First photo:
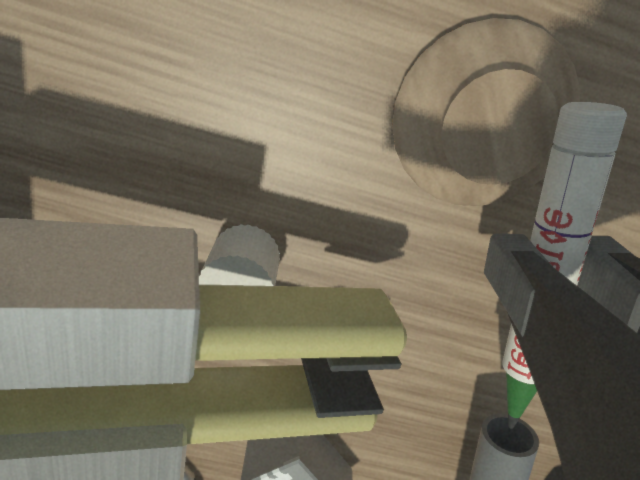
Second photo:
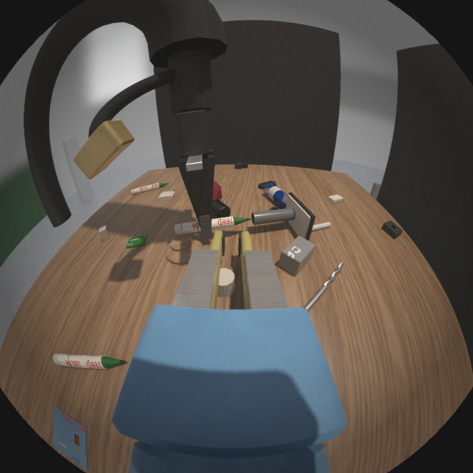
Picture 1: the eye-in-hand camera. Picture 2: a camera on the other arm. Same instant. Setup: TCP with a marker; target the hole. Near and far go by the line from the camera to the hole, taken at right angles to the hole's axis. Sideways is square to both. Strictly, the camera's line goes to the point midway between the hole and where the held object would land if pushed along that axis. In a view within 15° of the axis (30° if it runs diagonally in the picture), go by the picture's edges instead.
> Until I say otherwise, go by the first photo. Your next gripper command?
It's lined up and straight, so push it straight in.
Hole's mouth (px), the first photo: (510, 434)
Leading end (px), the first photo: (510, 427)
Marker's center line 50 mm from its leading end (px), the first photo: (544, 297)
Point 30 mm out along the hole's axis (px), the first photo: (529, 362)
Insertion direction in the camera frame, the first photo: [-0.02, 0.90, 0.44]
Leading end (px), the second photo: (250, 219)
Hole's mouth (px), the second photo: (253, 218)
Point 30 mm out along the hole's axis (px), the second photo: (231, 221)
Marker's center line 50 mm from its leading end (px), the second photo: (214, 224)
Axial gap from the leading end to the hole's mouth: 3.0 mm
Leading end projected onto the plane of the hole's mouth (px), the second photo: (253, 218)
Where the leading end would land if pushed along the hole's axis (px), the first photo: (509, 433)

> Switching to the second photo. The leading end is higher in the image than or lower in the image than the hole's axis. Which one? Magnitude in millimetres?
Lower, 0.3 mm
